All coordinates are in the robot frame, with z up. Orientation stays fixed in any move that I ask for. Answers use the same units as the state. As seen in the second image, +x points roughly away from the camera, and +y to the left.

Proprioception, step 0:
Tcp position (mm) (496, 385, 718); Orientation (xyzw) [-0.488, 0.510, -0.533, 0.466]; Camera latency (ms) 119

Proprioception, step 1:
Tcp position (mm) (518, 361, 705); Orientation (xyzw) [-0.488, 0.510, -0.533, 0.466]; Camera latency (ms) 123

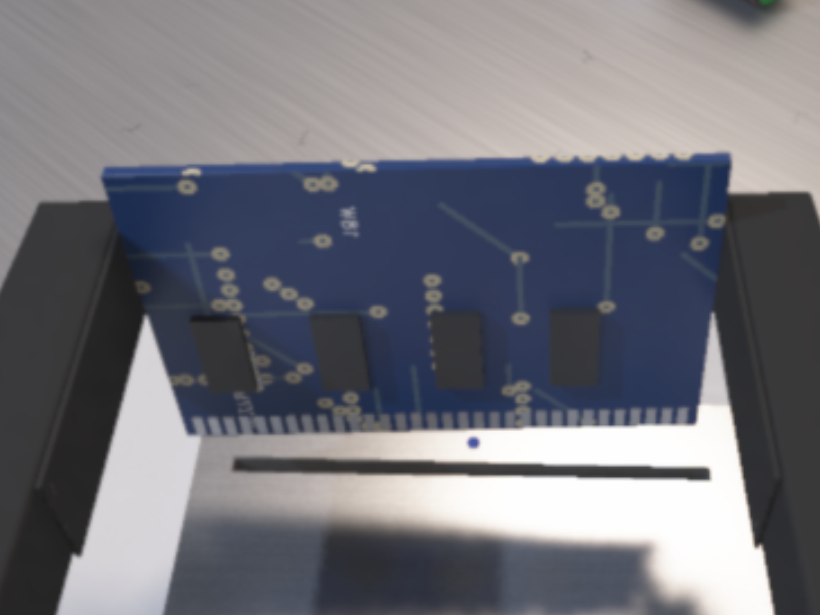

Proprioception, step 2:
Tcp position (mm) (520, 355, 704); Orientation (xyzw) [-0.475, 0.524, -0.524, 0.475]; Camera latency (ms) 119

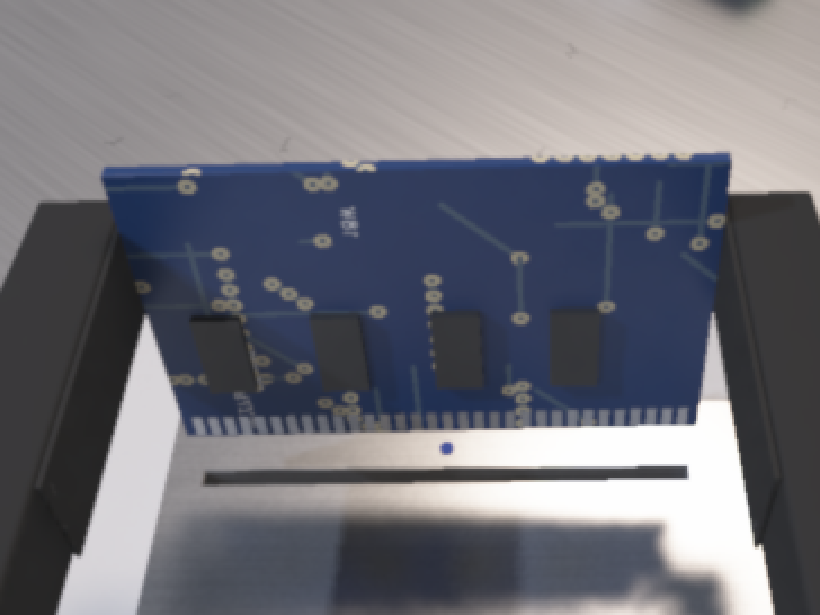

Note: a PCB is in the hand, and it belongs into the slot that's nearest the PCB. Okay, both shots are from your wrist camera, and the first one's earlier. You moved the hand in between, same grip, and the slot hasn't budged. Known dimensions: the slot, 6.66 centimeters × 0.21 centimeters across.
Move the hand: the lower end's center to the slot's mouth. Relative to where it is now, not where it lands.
(0, 0, -12)

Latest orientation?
[-0.475, 0.524, -0.524, 0.475]

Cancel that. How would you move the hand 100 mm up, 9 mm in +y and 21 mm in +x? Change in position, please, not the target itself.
(21, 9, 100)
